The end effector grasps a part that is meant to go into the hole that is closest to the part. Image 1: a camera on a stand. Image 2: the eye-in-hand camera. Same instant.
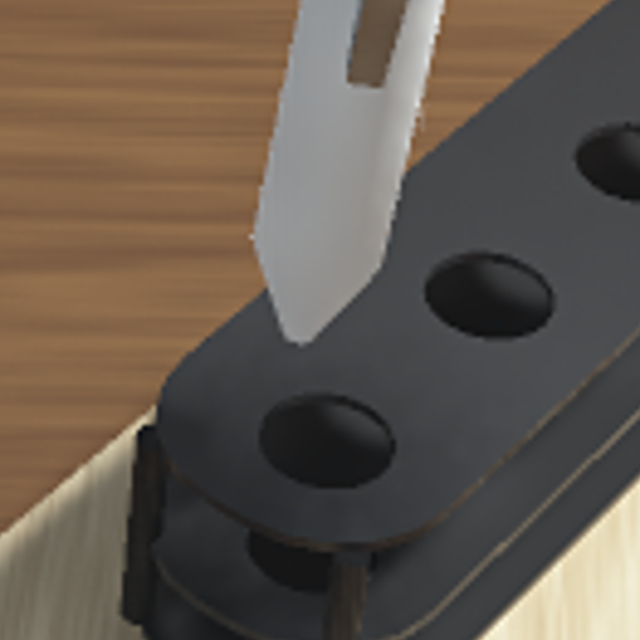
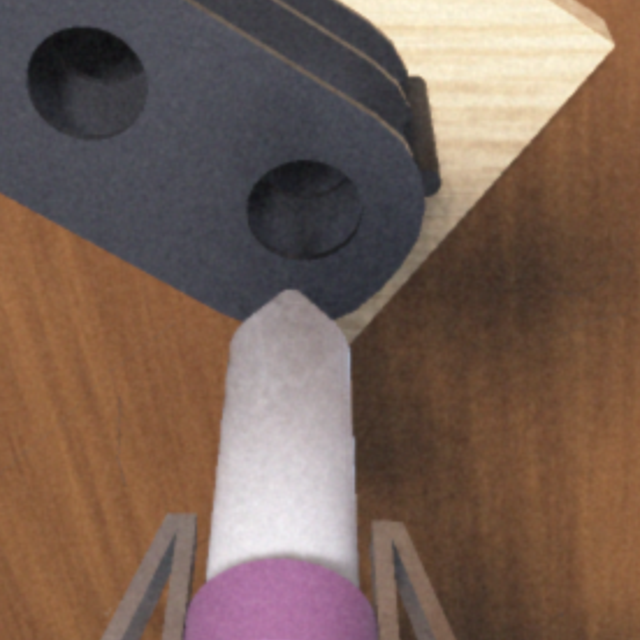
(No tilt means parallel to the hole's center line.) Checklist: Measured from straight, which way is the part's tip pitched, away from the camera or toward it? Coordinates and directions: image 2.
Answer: The tip is pitched 4.1° away from the camera.

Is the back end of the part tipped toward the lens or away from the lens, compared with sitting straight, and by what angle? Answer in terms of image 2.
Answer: Toward the lens, 4.1°

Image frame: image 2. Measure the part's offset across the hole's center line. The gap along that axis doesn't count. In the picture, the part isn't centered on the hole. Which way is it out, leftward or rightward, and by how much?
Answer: Leftward, 1.8 mm

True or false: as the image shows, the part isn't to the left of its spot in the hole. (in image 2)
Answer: False

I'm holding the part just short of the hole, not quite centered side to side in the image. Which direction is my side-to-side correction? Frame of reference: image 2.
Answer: Rightward.

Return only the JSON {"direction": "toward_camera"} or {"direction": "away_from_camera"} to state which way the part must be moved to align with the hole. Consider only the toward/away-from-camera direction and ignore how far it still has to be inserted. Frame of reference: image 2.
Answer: {"direction": "toward_camera"}
